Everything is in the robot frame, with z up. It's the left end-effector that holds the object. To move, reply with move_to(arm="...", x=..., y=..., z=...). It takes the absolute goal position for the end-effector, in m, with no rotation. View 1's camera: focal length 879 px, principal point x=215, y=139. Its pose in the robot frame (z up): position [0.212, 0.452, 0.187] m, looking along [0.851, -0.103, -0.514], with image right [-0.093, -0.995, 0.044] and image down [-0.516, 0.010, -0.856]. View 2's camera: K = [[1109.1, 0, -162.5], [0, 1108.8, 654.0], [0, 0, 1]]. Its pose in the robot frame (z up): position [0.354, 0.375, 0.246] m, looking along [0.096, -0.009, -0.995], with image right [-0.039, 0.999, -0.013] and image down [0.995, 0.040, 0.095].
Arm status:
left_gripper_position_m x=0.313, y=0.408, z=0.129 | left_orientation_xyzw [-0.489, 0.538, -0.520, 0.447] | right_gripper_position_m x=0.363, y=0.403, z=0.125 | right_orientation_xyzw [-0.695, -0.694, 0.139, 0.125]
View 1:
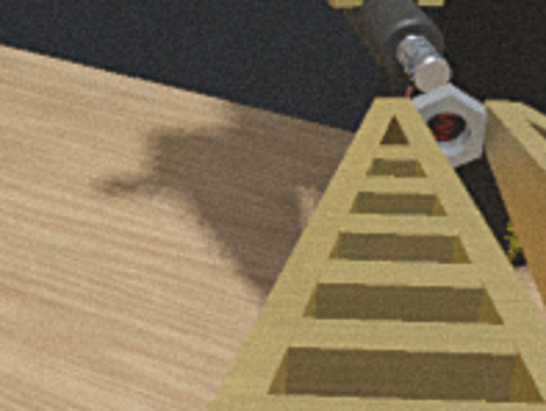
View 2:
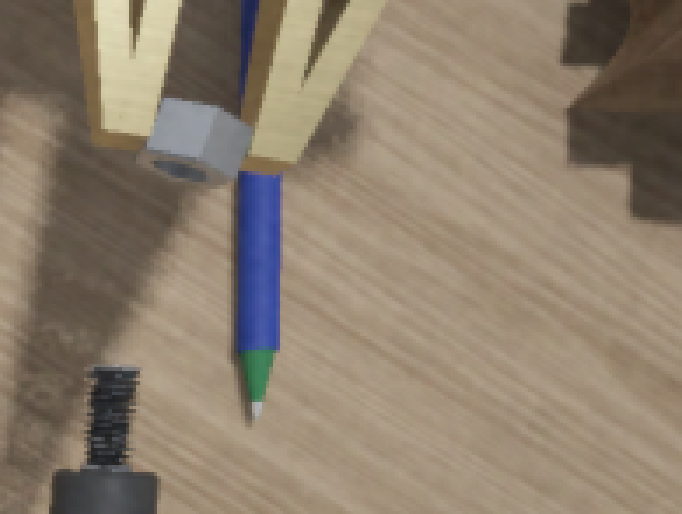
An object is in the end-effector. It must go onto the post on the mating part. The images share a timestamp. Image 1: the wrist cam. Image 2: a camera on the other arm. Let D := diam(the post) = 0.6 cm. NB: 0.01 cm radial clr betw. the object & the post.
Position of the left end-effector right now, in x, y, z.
x=0.313, y=0.408, z=0.129
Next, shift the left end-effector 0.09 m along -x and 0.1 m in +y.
move_to(arm="left", x=0.223, y=0.508, z=0.129)
